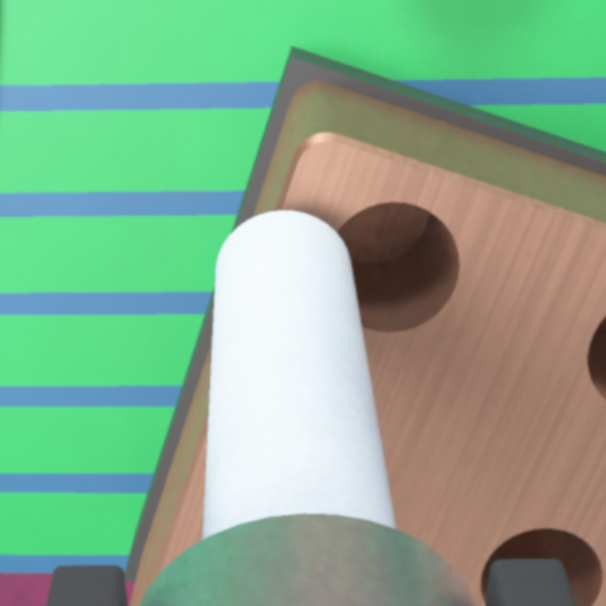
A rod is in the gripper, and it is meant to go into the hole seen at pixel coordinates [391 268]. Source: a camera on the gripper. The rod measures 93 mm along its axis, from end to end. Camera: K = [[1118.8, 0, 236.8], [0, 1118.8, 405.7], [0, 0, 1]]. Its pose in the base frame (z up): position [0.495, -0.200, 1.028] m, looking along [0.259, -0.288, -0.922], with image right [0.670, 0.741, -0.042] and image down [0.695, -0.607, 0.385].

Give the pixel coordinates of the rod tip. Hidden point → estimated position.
(283, 270)
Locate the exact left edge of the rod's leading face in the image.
(224, 280)
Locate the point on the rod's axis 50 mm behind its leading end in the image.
(297, 503)
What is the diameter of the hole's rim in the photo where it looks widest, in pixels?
136 px
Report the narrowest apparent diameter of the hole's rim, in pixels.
128 px
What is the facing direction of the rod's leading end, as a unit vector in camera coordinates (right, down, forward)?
[0.01, -0.56, 0.83]
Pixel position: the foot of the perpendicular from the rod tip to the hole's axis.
(394, 278)
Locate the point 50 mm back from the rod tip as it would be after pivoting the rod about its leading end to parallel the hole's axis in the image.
(280, 416)
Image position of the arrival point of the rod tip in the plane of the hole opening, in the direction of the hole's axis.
(283, 261)
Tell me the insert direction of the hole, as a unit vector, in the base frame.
[0.00, 0.00, -1.00]
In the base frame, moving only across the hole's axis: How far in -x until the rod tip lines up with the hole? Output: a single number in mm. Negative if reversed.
-11
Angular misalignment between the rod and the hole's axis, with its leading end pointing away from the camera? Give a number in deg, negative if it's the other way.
-11
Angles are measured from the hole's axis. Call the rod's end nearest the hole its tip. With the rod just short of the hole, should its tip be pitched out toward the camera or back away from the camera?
Back away from the camera
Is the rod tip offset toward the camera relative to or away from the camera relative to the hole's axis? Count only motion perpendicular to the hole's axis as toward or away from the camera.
toward
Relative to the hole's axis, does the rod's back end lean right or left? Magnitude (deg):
0 degrees
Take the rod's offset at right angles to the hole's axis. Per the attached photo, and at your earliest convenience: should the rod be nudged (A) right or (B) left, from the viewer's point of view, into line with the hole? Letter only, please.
A
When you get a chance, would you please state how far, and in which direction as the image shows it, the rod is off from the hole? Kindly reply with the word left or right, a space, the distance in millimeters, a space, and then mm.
left 15 mm
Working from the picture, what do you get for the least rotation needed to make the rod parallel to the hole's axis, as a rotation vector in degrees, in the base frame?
[-6, -10, 0]
